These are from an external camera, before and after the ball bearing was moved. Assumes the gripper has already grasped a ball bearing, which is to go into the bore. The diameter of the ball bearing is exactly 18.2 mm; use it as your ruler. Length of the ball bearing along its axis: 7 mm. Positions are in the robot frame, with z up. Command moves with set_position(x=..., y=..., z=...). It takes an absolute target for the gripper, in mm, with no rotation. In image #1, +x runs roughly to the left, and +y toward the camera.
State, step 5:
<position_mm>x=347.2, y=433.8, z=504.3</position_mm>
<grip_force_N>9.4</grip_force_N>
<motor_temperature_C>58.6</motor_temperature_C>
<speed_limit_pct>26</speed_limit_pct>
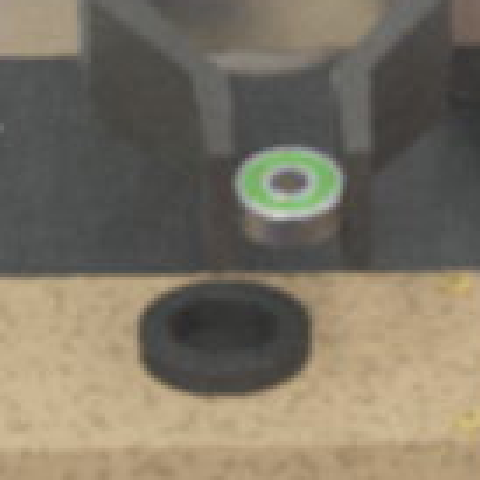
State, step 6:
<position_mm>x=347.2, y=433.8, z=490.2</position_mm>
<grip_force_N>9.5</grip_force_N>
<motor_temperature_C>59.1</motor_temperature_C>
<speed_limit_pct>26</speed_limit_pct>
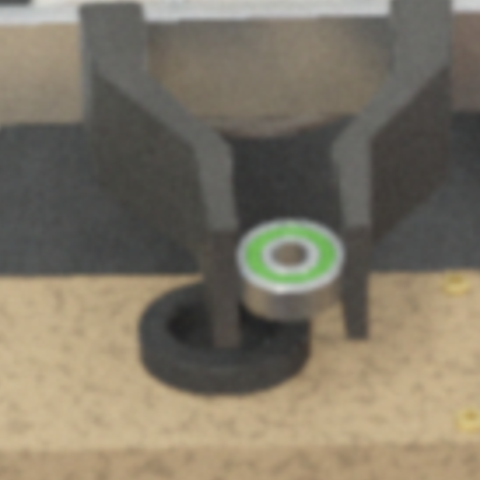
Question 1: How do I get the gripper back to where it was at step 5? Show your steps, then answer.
Now at x=347.2, y=433.8, z=490.2
Move by x=0.0, y=0.0, z=14.1
x: 347.2 + 0.0 = 347.2
y: 433.8 + 0.0 = 433.8
z: 490.2 + 14.1 = 504.3
So: set_position(x=347.2, y=433.8, z=504.3)

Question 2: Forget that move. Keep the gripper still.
set_position(x=347.2, y=433.8, z=490.2)

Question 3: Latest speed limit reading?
26%
